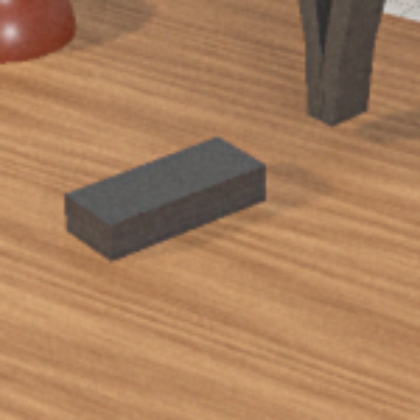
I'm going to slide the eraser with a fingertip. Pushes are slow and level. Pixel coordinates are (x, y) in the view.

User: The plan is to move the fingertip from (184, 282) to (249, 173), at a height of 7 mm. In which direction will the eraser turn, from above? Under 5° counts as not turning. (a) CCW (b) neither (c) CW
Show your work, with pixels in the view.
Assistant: In the view, it goes mostly up.
The center of mass is at (166, 197).
The push's line passes right of the center of mass.
Pushing up, right of the center of mass, turns it counterclockwise.
Answer: a
